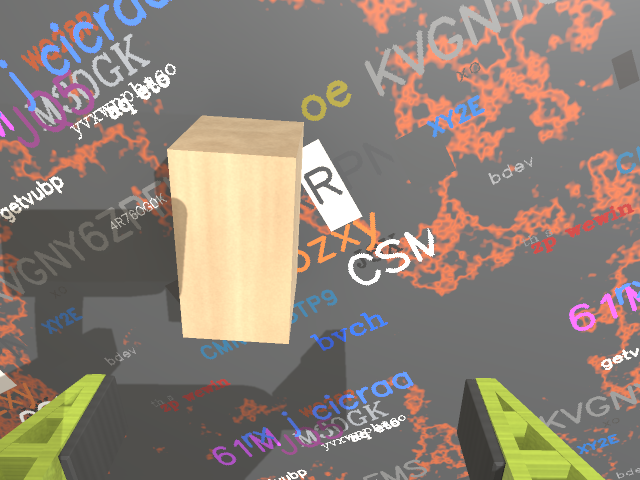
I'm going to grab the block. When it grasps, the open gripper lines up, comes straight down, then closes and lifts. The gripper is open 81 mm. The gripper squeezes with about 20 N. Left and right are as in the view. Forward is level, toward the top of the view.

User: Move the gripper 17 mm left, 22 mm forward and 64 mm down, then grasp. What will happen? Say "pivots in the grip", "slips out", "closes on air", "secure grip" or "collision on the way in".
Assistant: secure grip

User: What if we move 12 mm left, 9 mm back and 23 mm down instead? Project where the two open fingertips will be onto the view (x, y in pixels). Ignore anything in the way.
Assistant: (119, 365) and (396, 367)

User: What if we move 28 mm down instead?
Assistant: (159, 329) and (437, 331)

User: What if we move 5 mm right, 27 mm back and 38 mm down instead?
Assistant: (195, 376) and (437, 378)

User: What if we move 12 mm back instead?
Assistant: (131, 437) and (454, 442)

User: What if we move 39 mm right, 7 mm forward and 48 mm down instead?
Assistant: (298, 275) and (552, 277)

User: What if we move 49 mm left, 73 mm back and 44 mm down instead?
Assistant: (76, 453) and (283, 456)

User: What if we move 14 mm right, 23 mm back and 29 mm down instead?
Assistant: (215, 388) and (475, 390)
